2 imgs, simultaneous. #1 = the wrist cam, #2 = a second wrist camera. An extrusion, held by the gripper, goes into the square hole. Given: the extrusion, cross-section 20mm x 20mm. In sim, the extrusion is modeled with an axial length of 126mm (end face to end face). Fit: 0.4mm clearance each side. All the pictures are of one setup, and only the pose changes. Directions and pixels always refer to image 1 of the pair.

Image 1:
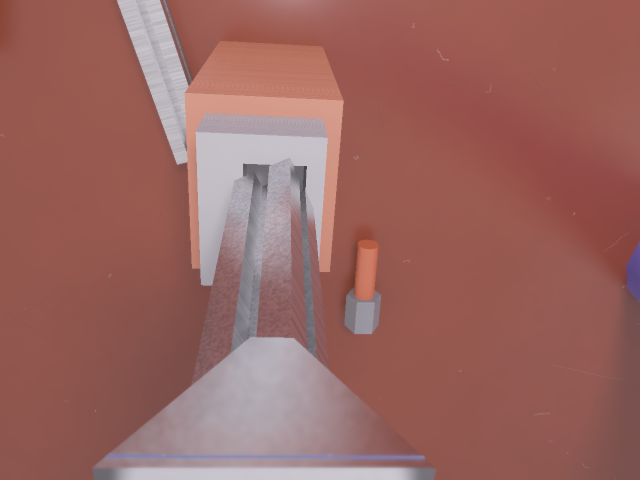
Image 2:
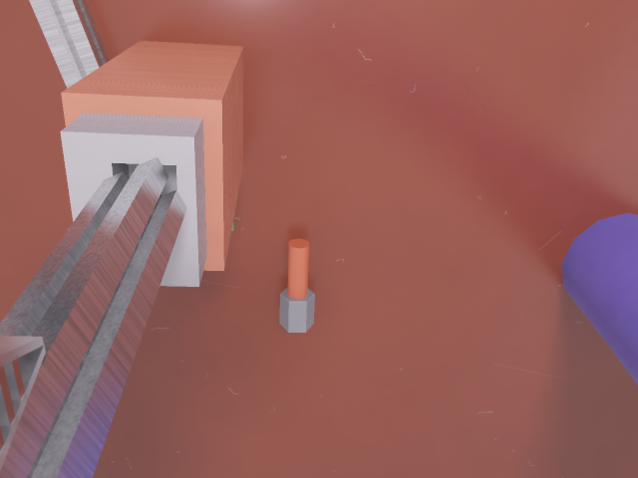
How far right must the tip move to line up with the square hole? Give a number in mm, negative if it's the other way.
0

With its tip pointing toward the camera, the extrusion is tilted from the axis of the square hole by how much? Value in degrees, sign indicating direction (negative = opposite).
1.6

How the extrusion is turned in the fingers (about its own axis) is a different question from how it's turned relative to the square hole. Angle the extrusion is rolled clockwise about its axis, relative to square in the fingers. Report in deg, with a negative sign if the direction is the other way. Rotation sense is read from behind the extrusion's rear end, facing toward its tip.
-25.9

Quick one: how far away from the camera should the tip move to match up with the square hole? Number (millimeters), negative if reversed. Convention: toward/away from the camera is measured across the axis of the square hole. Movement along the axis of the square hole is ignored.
0
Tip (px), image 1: [274, 194]
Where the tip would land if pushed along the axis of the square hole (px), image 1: [274, 194]

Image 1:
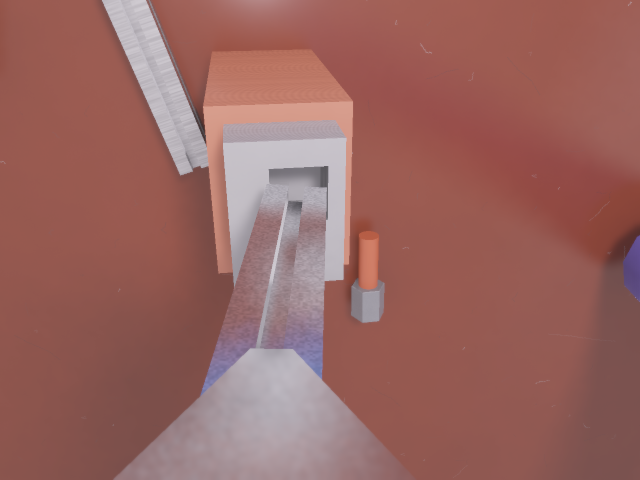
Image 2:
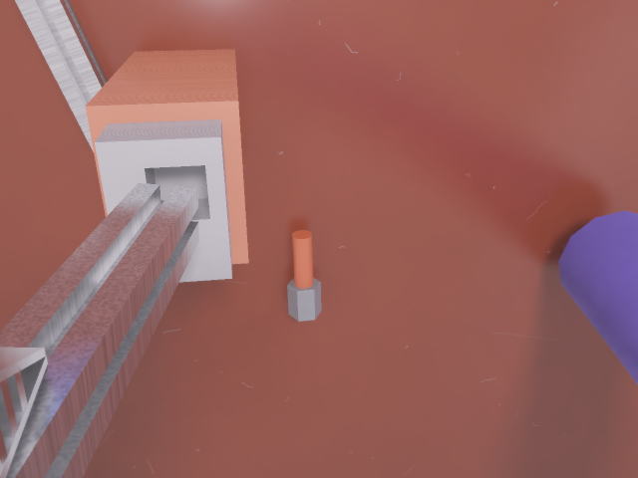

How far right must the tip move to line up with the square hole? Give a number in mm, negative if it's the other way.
3

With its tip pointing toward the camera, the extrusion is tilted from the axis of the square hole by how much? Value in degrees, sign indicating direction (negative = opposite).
-4.2

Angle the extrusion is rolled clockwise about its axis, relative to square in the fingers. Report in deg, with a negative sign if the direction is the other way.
-0.2

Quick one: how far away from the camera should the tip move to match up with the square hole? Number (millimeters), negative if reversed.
-2
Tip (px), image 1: [295, 213]
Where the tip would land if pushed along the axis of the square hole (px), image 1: [292, 201]

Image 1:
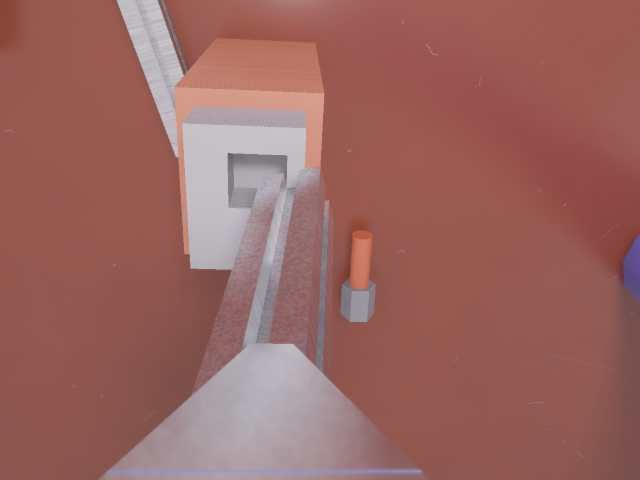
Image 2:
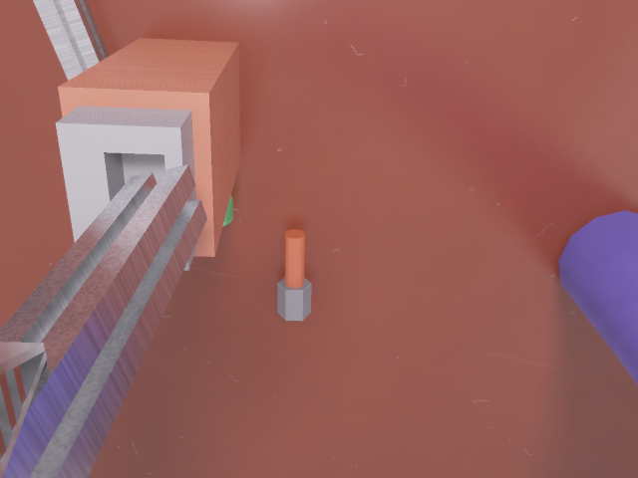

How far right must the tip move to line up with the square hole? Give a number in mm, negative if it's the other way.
-14

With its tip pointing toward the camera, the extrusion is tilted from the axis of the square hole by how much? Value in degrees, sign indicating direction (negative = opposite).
1.0

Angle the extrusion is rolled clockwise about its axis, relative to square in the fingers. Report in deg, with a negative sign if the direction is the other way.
-16.3
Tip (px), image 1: [298, 198]
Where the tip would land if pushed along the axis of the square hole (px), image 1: [298, 183]

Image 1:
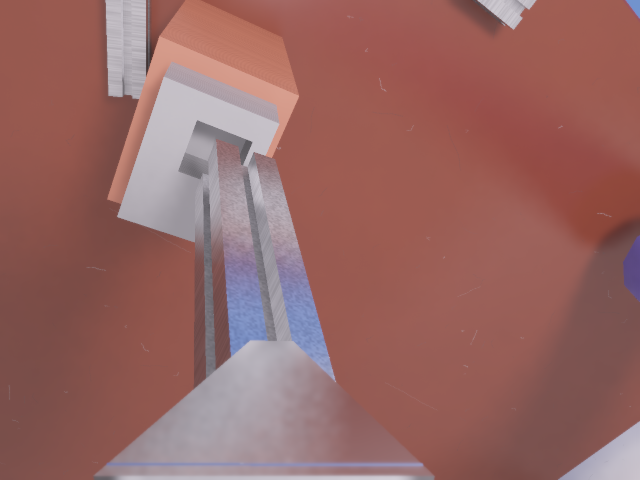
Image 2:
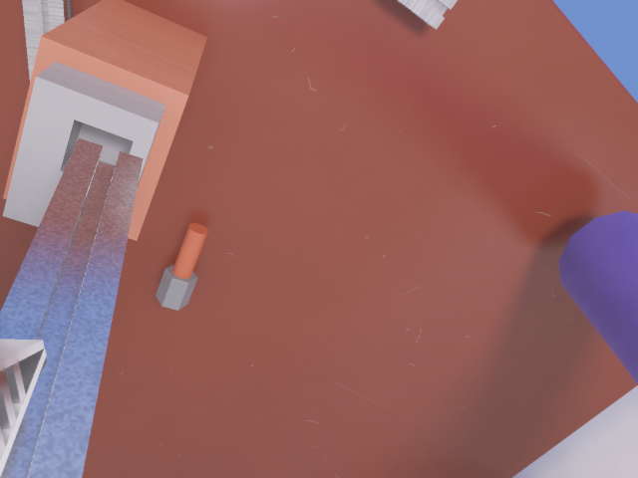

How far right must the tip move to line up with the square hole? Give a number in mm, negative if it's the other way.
-7

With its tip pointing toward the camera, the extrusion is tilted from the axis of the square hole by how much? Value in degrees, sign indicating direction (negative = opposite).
2.3

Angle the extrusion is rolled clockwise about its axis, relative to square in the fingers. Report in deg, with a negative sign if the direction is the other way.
20.3

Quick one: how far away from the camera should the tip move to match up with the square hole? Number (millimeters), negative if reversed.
3
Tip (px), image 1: [235, 176]
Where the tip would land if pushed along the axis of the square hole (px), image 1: [236, 150]

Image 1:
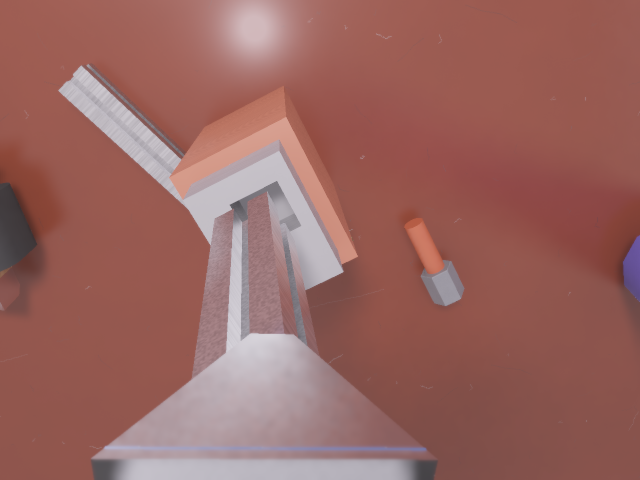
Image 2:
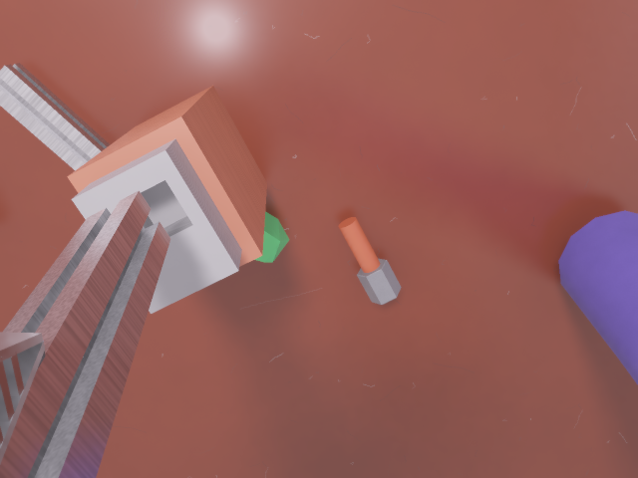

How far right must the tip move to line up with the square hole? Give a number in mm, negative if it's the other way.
3

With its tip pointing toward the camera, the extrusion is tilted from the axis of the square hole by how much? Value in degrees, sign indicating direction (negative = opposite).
0.9

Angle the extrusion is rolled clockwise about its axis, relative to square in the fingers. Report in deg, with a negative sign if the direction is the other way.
-29.4

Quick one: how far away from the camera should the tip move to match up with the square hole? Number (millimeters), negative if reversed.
4
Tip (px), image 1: [255, 229]
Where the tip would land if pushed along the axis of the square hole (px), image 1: [258, 204]

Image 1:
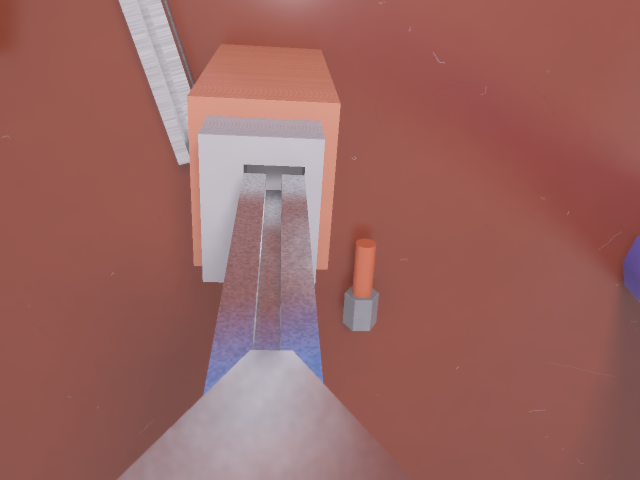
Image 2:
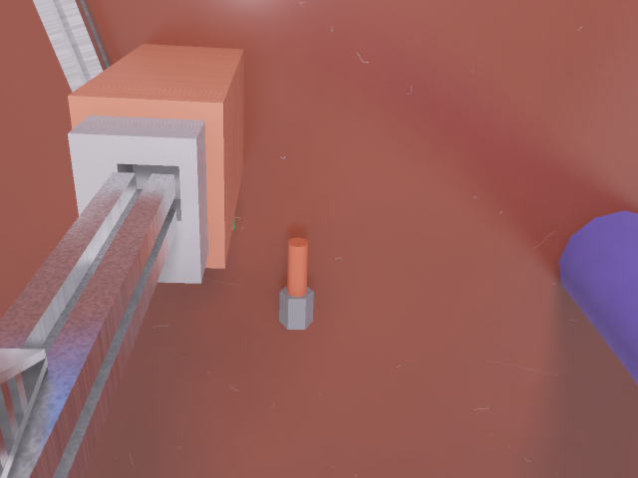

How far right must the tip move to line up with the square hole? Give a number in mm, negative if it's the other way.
0

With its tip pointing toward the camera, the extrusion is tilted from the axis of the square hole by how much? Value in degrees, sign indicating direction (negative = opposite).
0.0

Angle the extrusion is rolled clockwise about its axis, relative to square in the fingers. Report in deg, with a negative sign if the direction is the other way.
0.0

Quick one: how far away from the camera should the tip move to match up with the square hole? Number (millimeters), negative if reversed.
0
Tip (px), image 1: [273, 202]
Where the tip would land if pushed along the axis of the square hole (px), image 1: [273, 194]
